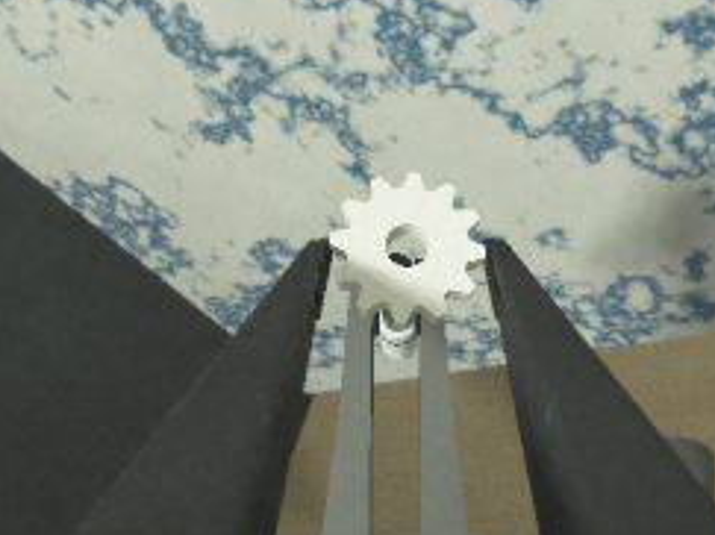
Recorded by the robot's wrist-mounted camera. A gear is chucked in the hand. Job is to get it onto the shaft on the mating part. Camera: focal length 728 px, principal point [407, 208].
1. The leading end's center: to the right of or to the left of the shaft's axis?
Right

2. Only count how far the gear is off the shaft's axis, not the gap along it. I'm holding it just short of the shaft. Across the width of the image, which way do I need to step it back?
To the left.

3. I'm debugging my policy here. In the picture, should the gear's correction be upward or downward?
Downward

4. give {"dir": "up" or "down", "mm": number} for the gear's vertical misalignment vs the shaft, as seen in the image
{"dir": "up", "mm": 3.9}
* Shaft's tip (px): [395, 272]
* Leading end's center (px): [407, 256]
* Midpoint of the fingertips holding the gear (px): [407, 248]
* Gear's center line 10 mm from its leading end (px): [407, 245]
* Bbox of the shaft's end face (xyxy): [374, 253, 415, 292]
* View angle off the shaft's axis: 14.0 degrees
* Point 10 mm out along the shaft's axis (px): [394, 263]
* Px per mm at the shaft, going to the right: 3.9
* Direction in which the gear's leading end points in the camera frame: [0.00, 0.33, 0.95]

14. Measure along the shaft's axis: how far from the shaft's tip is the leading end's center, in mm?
Unclear when looking along the axis: roughly 0 to 19 mm. A look from the side would settle it.
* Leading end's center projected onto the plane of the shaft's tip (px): [407, 258]
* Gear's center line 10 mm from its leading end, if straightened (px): [407, 245]
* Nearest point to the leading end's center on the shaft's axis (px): [395, 270]
